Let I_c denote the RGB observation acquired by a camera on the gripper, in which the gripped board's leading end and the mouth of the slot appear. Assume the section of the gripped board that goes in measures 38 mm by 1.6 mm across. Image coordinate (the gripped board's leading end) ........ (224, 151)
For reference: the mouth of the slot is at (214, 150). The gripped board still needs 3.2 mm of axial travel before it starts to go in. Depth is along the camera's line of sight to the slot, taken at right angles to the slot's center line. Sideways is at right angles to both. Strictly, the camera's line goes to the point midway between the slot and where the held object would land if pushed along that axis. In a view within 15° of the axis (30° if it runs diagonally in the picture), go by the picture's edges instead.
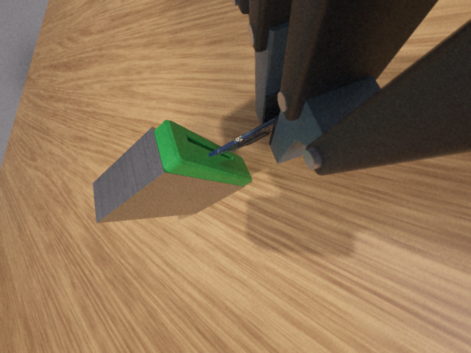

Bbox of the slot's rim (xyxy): [187, 135, 233, 160]
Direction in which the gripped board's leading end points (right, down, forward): [-0.85, 0.38, 0.37]
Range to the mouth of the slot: 8.9 cm
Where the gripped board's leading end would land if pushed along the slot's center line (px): (220, 154)
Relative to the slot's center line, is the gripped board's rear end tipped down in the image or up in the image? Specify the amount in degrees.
Down, 5.7 degrees
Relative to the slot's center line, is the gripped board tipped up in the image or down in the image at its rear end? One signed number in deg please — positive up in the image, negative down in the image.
-5.7
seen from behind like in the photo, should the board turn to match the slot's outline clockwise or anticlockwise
clockwise
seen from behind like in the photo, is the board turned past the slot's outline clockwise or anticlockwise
anticlockwise
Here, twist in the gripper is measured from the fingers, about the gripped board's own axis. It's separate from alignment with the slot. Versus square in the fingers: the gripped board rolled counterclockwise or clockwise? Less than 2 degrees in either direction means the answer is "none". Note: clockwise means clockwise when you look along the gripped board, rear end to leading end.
Counterclockwise
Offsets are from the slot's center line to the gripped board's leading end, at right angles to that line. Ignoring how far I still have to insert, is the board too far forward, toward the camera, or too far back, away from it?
It's too far back.
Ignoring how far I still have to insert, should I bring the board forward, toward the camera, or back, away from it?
I should bring it forward.
